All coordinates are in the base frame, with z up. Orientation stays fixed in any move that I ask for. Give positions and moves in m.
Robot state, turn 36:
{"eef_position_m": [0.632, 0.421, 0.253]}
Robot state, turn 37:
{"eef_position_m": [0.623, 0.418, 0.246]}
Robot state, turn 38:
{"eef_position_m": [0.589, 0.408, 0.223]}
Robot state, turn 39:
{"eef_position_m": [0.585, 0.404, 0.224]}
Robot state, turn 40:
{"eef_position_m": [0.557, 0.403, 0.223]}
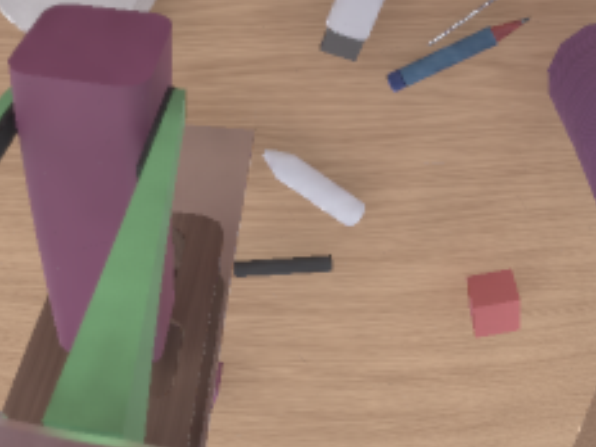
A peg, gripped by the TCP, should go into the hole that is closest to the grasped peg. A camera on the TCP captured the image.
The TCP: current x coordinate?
0.557
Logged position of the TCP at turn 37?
[0.623, 0.418, 0.246]
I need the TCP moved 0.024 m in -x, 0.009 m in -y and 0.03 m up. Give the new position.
[0.533, 0.394, 0.253]
